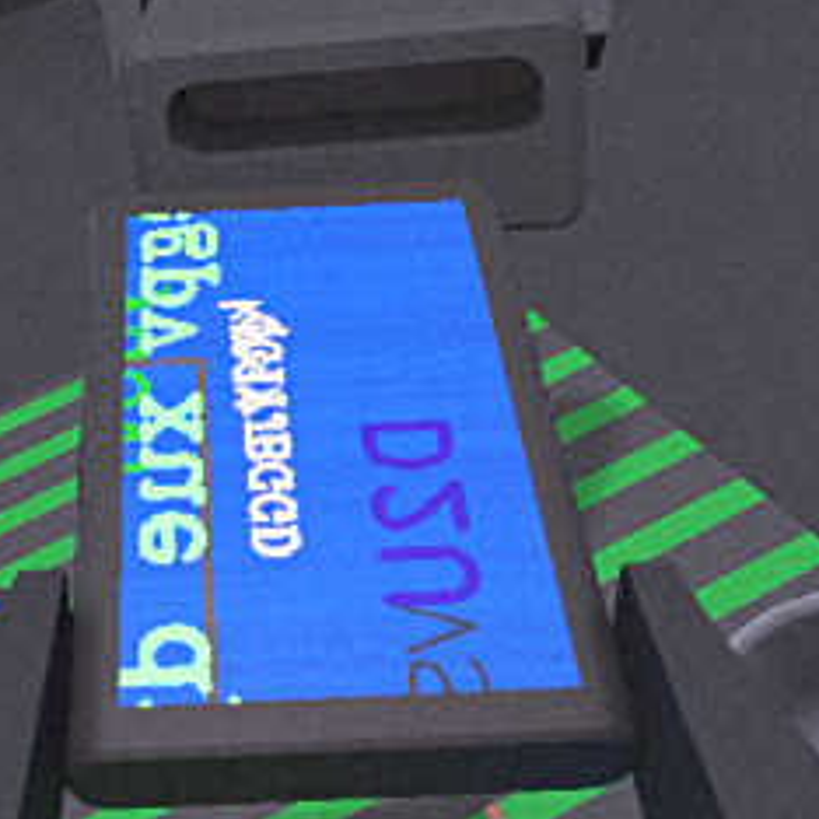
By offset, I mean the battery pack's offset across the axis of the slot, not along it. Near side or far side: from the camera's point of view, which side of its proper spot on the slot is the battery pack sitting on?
Far side
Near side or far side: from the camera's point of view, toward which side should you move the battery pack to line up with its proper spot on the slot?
Near side
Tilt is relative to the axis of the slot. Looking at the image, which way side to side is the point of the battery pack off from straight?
Left
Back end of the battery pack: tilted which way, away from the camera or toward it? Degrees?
Away from the camera, 12°
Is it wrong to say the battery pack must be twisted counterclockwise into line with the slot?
No
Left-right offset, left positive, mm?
5.6 mm
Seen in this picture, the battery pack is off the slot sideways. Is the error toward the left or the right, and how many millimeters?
Toward the left, 5.6 mm
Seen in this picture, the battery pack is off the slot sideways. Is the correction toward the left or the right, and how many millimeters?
Toward the right, 5.6 mm
